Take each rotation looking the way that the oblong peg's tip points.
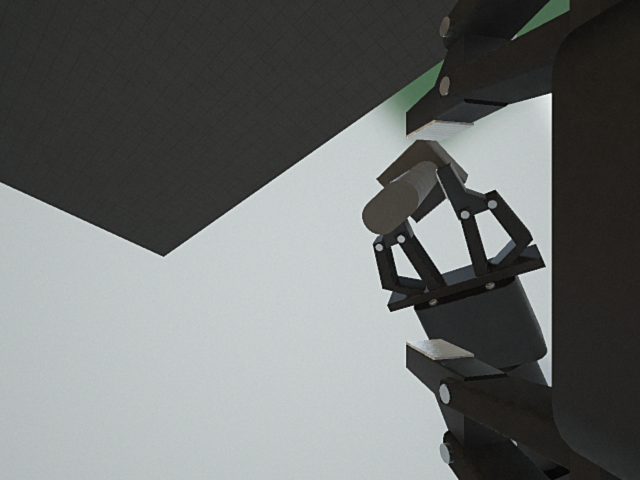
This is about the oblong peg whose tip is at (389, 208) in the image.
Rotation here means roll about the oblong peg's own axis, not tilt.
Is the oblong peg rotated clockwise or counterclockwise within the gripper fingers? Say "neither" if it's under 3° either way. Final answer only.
Clockwise

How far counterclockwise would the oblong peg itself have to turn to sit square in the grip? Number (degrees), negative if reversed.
18.5
